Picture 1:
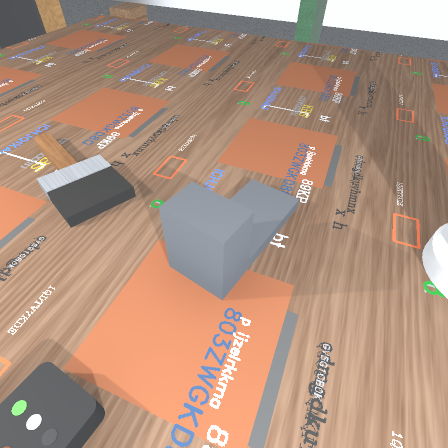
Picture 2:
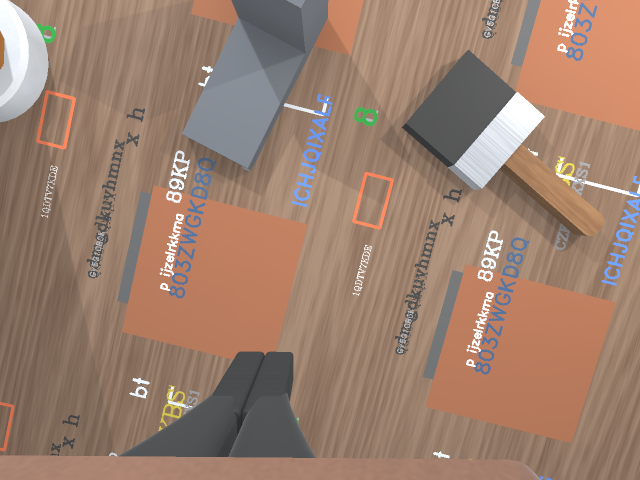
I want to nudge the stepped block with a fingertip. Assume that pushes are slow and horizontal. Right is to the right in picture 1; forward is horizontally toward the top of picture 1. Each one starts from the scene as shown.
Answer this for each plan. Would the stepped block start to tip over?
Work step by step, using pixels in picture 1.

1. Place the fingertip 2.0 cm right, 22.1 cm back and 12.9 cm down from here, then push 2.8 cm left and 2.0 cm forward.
Center of mass: (223, 233)
Path: (262, 288) to (219, 263)
The push is 2.7 cm up, and the edge of the base is 3.0 cm past the center of mass.
Tipping takes table friction over about 1.1, and most tables have less.
Answer: No.

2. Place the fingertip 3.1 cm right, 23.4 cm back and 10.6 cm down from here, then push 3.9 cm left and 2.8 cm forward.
Center of mass: (223, 233)
Path: (288, 287) to (220, 249)
The push is 4.9 cm up, and the edge of the base is 3.0 cm past the center of mass.
Tipping takes table friction over about 0.6, and most tables have less.
Answer: No.

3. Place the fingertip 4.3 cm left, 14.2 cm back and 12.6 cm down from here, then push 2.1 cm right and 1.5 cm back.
Center of mass: (223, 233)
Path: (177, 203) to (202, 216)
The push is 3.0 cm up, and the edge of the base is 2.6 cm past the center of mass.
Tipping takes table friction over about 0.9, and most tables have less.
Answer: No.
